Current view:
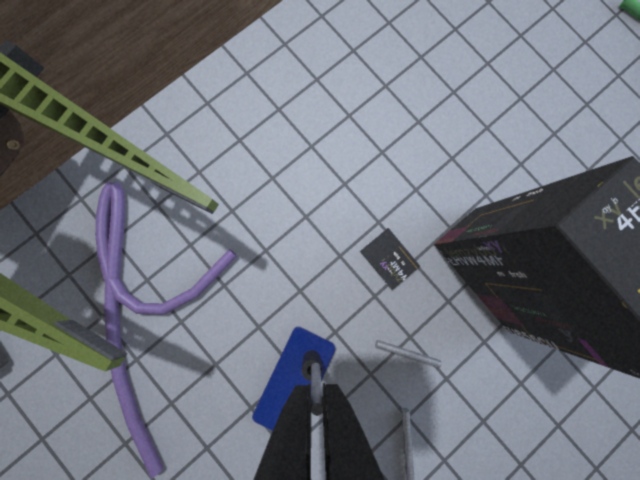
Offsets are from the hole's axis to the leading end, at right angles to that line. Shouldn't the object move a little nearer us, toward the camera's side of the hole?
No
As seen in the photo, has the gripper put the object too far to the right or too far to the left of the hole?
It has put it too far to the right.
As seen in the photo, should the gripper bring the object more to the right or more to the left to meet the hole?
It should bring it more to the left.
